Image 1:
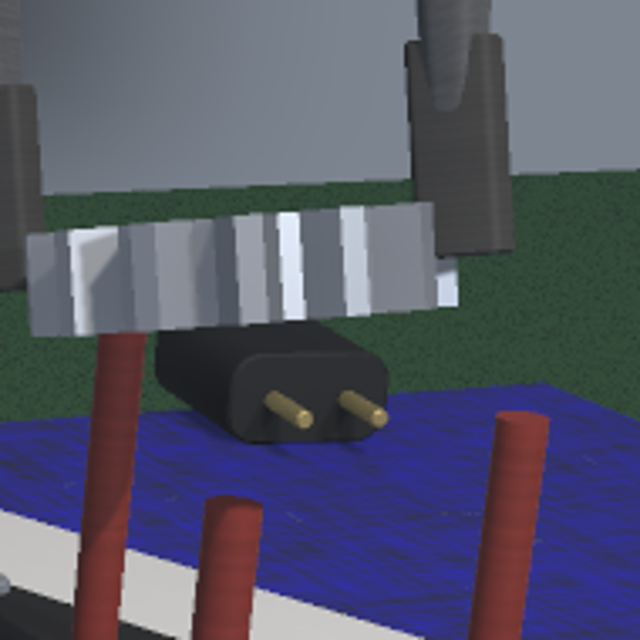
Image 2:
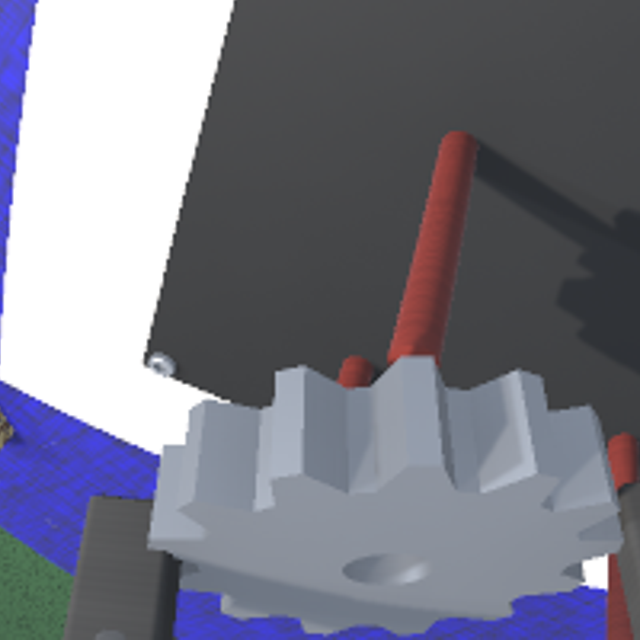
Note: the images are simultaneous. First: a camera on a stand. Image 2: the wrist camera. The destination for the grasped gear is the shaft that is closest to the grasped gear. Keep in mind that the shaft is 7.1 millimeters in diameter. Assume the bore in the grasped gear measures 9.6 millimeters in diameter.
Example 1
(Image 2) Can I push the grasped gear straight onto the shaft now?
Not yet. Tilt the grasped gear's rear end 14 deg left and 7 deg closer to the camera, pivoting on its leading end. Move the grasped gear 3.9 mm farther from the camera. Then push it straight on.
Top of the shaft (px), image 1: (233, 503)
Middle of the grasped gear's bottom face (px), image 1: (241, 321)
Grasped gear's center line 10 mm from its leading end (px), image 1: (236, 237)
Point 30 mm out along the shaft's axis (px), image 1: (259, 262)
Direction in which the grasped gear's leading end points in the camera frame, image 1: [0.08, 0.99, 0.08]
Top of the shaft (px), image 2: (413, 362)
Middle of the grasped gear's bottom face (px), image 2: (384, 477)
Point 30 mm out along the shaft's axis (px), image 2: (370, 538)
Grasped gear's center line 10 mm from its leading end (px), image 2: (387, 553)
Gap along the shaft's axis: 23.6 mm
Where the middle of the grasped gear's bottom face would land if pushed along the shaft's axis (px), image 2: (416, 343)
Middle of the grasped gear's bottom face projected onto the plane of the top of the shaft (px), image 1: (222, 511)
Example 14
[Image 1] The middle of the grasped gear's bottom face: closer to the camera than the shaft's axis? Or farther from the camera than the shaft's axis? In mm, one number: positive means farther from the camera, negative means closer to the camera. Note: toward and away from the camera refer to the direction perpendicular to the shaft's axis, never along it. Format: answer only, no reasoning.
-3.7
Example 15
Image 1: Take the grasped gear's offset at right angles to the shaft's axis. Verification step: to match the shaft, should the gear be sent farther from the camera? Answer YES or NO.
YES
